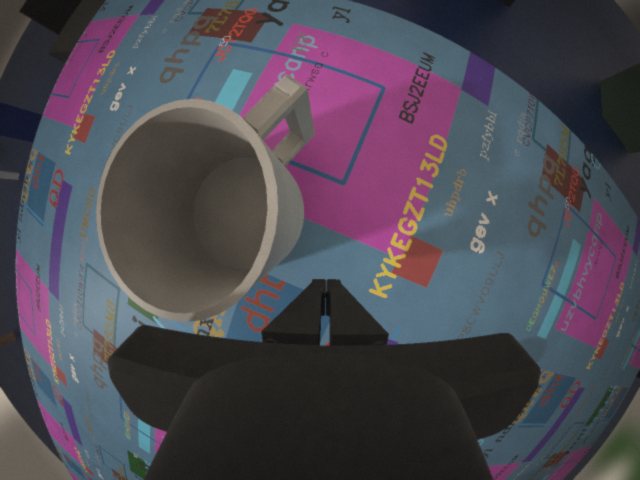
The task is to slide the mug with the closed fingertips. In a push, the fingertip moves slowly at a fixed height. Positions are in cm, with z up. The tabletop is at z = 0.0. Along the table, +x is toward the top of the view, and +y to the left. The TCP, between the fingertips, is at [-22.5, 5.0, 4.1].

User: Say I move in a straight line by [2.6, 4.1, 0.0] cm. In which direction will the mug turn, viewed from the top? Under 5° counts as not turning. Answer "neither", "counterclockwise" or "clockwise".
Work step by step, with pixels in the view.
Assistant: The push goes from [326, 290] to [252, 243].
In the view, it goes mostly left.
The center of mass is at [228, 204].
The push's line passes below the center of mass.
Pushing left, below the center of mass, turns it clockwise.
Answer: clockwise
